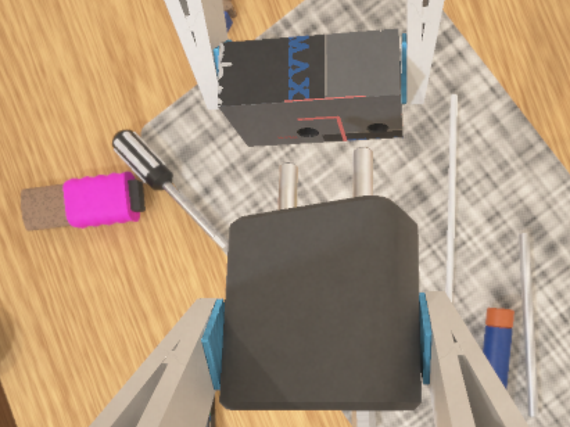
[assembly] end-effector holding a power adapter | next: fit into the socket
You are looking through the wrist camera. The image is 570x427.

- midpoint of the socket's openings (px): (342, 130)
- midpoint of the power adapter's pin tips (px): (324, 158)
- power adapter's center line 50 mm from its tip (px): (320, 381)
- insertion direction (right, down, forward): [-0.02, -0.99, 0.14]
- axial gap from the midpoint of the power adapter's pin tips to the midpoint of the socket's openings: 16.6 mm
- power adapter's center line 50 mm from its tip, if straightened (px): (326, 381)
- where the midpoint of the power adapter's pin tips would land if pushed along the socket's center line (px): (324, 89)
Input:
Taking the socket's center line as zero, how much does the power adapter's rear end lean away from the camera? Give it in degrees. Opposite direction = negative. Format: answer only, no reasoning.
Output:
-4
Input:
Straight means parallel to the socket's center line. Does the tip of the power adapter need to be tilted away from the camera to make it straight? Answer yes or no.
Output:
no
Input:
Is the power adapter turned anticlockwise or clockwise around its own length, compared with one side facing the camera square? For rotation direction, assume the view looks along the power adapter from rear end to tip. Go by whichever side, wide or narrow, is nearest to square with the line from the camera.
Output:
anticlockwise
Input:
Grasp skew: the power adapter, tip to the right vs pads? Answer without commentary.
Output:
yes
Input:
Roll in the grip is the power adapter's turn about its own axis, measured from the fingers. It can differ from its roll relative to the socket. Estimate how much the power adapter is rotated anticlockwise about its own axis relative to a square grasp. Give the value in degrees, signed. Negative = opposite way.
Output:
23
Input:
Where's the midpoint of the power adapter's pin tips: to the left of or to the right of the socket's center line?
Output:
left
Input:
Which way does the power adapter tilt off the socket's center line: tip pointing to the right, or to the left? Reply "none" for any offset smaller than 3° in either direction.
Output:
none
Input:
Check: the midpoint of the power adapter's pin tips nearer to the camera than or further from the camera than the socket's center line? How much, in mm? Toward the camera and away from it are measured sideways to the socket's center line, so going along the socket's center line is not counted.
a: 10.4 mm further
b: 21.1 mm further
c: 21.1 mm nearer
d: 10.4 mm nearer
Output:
c
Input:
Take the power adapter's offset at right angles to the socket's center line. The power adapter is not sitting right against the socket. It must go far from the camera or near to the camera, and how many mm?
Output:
Far from the camera, by 21.1 mm.
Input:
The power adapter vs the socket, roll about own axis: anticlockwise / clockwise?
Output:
anticlockwise
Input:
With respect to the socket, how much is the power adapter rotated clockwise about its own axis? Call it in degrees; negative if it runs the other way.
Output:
-18
